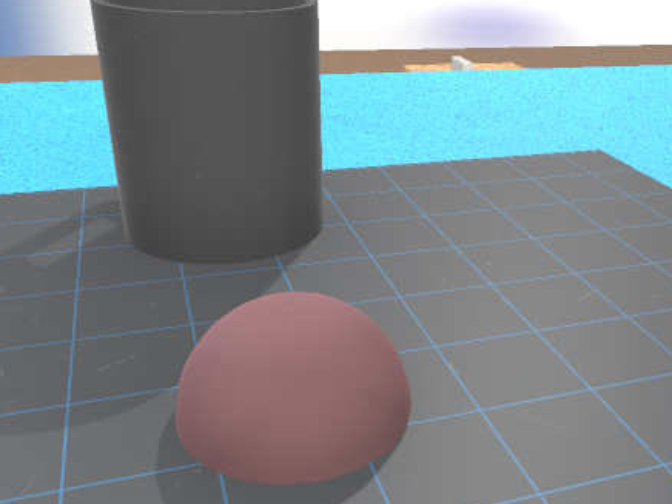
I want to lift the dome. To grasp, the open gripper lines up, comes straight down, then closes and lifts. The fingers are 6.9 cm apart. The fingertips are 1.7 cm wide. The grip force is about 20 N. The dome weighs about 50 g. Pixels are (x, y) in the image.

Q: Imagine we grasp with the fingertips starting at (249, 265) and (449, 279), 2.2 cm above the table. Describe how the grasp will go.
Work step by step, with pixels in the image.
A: Way in: clear.
Between the pads: nothing. They close 1.4 cm to the side of it.
Answer: The fingers miss it, and close on air.
